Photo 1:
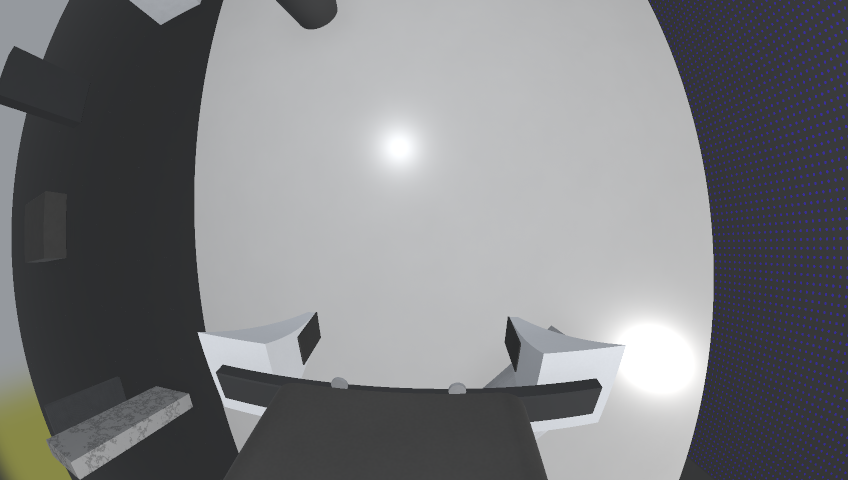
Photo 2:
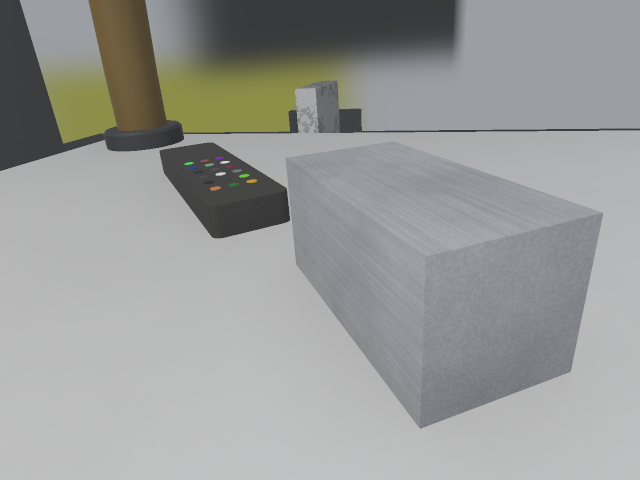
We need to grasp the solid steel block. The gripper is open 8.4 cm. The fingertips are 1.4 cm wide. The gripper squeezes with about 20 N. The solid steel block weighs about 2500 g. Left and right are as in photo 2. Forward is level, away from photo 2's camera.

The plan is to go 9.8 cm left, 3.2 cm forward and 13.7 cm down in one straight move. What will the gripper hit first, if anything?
The solid steel block
